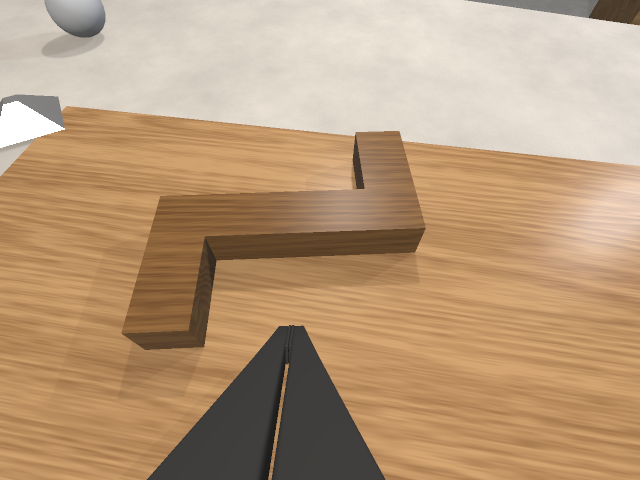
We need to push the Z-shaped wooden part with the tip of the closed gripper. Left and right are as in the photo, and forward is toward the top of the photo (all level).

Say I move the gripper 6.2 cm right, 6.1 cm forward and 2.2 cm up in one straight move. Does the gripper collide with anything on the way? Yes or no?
No

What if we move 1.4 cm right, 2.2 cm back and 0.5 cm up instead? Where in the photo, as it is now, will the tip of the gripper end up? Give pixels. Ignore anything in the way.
[327, 390]
